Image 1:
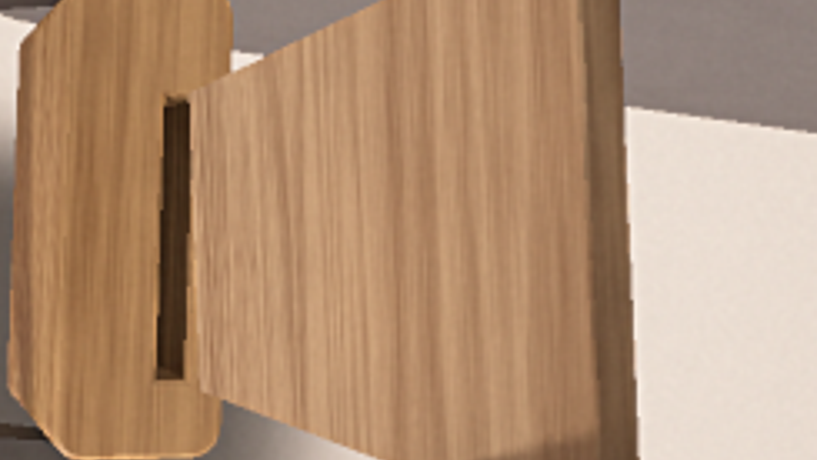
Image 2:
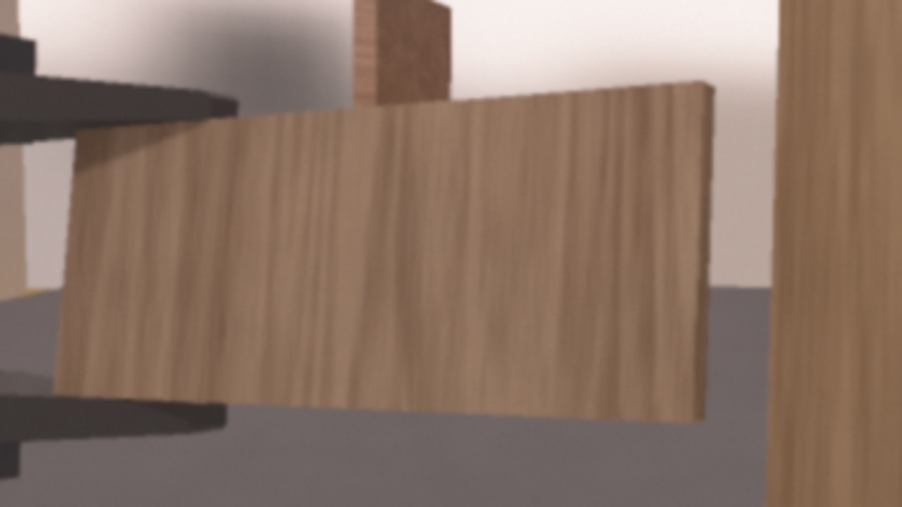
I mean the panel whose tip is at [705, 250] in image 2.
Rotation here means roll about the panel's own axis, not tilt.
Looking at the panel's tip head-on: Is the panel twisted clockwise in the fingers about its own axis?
Yes

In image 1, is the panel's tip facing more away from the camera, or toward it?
Away
